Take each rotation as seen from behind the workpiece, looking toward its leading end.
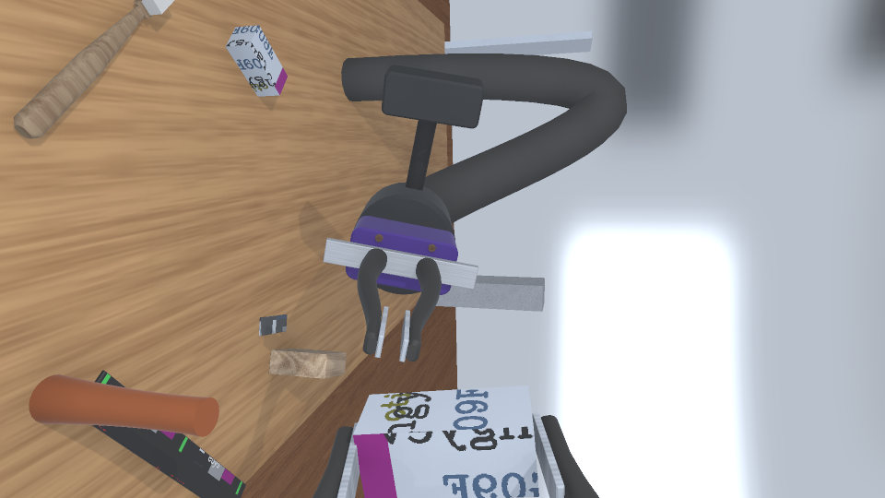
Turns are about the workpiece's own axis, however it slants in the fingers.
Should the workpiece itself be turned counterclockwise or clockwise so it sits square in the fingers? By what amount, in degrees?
Clockwise, 4°
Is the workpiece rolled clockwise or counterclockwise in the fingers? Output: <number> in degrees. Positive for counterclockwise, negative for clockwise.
4
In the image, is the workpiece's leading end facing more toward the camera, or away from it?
Away
